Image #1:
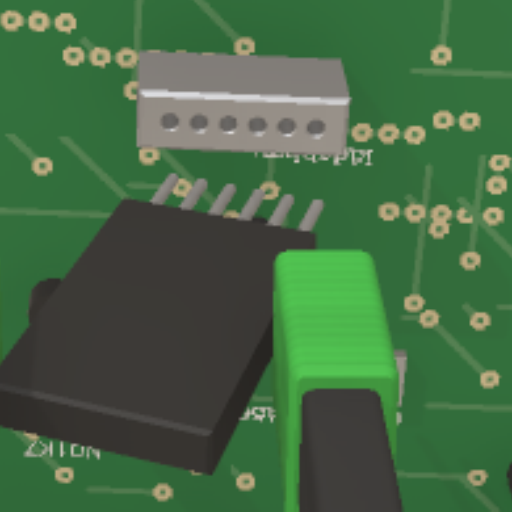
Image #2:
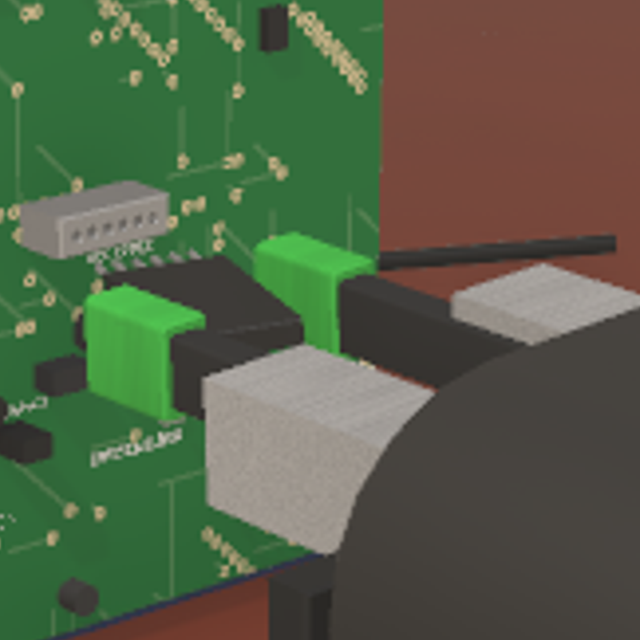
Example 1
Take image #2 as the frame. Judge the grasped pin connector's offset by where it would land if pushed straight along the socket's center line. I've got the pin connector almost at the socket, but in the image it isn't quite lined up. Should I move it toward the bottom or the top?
top
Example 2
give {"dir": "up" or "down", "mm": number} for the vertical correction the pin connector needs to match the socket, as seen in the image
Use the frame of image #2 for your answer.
{"dir": "up", "mm": 2.8}
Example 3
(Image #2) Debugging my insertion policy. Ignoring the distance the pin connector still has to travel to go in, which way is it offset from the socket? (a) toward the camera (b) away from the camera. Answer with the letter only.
b
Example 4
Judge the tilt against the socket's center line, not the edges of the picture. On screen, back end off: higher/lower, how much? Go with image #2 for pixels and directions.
Lower, 9°
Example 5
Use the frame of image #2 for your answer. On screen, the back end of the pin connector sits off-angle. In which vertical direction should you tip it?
Up
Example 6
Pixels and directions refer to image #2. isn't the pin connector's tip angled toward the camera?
no
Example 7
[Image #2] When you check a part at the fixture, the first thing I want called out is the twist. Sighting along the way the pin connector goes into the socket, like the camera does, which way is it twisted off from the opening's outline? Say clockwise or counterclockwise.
counterclockwise
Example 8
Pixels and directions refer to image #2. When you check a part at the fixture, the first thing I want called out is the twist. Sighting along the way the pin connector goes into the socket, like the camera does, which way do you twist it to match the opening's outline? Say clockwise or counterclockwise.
clockwise
